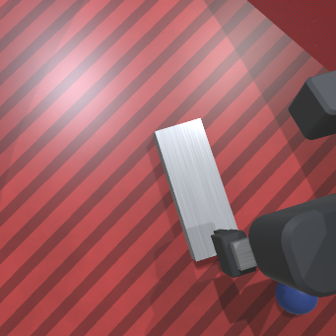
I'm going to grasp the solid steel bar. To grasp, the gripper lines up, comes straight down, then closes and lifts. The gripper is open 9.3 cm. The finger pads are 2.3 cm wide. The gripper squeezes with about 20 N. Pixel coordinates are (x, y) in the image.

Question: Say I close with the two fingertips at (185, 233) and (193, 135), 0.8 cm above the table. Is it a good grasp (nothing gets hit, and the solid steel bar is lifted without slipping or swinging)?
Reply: No.
